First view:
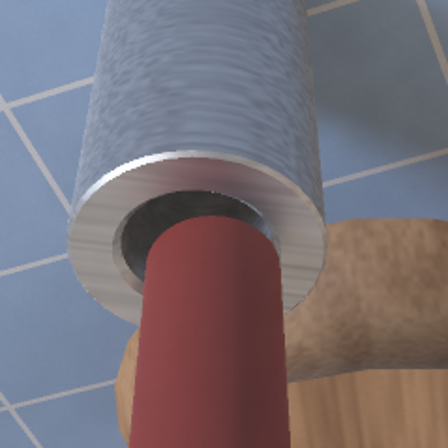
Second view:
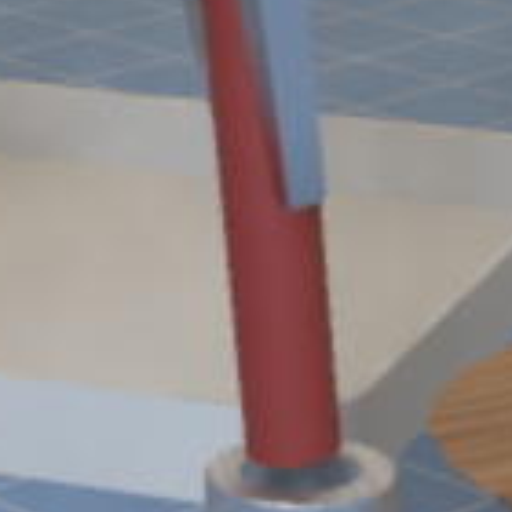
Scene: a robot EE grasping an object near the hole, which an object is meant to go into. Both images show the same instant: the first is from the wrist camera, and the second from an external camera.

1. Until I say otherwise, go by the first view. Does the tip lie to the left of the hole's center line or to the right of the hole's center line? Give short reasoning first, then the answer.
Tip at (213, 269), hole at (196, 252)
Gap along the axis ≈ 2.3 mm
Pushed straight in, it lands at (213, 249)
Its miss has a component of 17.1 px right
Scale that way ≈ 11.02 px/mm
Offset = 17.1 / 11.02 = 1.6 mm
=> right

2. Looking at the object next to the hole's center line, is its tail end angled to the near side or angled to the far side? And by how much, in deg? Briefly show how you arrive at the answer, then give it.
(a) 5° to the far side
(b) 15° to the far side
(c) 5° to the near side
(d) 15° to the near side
Tip at (213, 269)
10 mm back along its center line: (211, 355)
If it were straight, that would be at (210, 363)
The difference has a component of 7.6 px to the near side
At about 8.15 px/mm, that's 7.6 / 8.15 = 0.9 mm
Its tail end leans asin(0.9 / 10) = 5° that way, so its tip points to the far side
=> c
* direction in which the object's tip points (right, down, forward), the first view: [0.01, -0.44, 0.90]
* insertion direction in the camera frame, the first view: [0.02, -0.52, 0.85]
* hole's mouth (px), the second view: (301, 469)
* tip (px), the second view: (293, 448)
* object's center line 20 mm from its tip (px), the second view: (279, 296)
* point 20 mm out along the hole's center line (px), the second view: (302, 315)
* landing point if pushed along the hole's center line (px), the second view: (293, 465)
